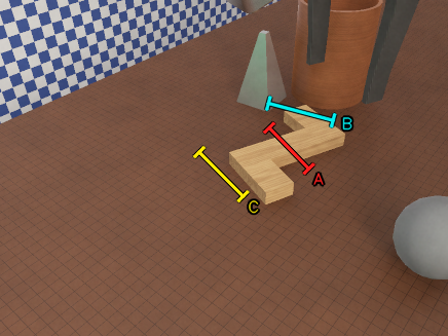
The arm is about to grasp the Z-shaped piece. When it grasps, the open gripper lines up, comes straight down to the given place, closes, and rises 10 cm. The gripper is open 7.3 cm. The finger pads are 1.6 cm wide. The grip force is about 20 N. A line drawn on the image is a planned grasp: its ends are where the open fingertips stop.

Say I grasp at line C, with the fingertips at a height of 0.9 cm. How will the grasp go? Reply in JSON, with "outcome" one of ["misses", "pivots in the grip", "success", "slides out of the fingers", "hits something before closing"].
{"outcome": "misses"}
